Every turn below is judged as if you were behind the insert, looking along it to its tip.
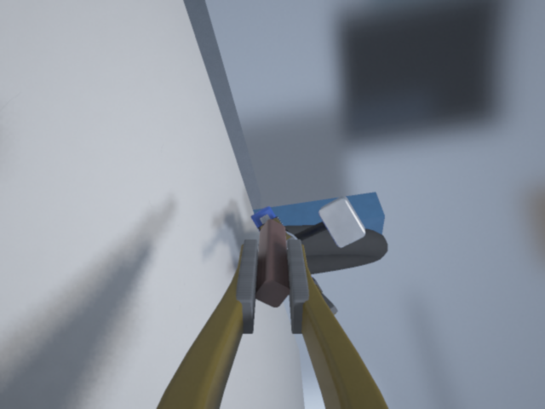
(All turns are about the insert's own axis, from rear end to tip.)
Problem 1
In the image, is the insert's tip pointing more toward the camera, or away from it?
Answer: away
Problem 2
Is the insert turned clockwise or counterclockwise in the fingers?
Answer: clockwise
